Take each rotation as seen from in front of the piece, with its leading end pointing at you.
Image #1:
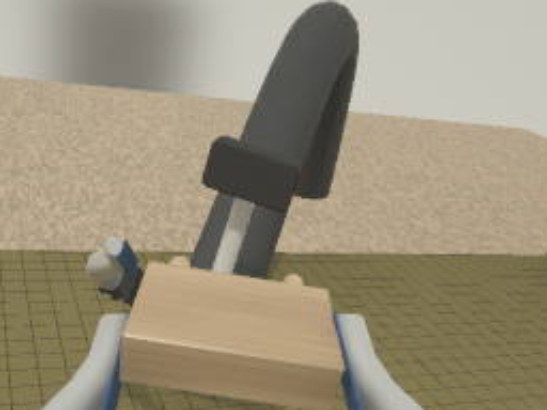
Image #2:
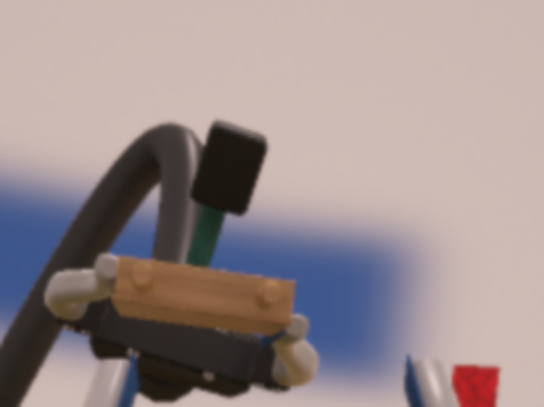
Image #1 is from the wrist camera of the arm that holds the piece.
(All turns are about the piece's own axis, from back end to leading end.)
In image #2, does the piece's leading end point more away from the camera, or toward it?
Toward

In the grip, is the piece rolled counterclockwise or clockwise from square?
Counterclockwise
